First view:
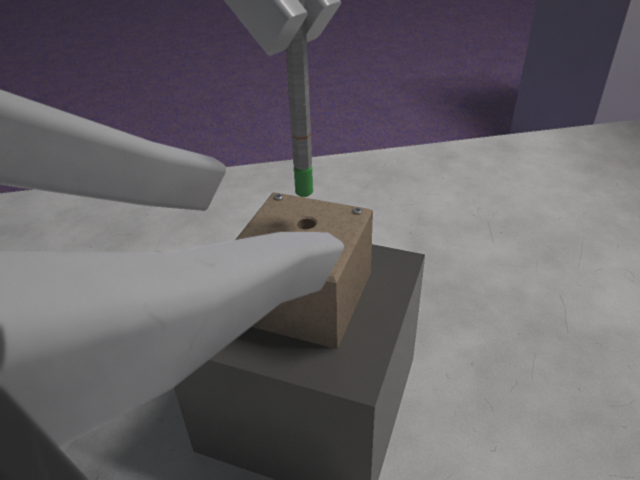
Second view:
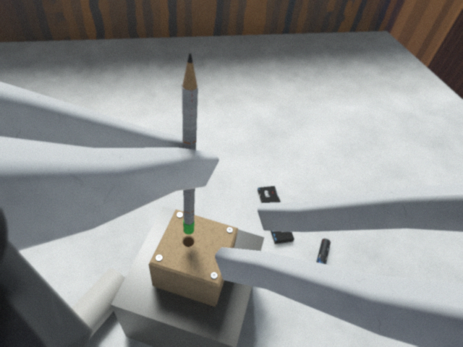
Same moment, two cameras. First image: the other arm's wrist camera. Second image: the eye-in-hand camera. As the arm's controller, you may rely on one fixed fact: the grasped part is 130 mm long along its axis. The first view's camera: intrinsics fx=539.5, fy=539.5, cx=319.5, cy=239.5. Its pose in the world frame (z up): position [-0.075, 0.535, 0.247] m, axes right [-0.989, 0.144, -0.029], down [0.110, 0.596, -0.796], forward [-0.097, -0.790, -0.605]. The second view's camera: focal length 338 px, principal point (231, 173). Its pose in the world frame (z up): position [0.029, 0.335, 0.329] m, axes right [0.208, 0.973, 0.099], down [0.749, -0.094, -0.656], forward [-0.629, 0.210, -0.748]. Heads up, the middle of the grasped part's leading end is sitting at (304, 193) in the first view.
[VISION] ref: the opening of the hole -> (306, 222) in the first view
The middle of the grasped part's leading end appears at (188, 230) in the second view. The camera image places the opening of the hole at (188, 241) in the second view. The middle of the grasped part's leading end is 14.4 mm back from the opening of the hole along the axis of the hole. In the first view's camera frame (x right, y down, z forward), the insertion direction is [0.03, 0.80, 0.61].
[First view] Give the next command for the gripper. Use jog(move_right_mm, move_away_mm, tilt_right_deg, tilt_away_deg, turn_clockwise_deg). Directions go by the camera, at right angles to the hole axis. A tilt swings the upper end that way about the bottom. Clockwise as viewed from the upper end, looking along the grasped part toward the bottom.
jog(0.1, 0.1, 0, 0, 0)
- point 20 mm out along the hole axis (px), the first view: (303, 181)
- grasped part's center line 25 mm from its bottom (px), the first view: (301, 137)
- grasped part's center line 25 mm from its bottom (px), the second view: (188, 209)
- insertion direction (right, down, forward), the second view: [-0.10, 0.66, 0.75]
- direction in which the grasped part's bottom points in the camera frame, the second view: [-0.10, 0.66, 0.75]
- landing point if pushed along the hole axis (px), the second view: (188, 241)
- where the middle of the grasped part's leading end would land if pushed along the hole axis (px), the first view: (305, 222)
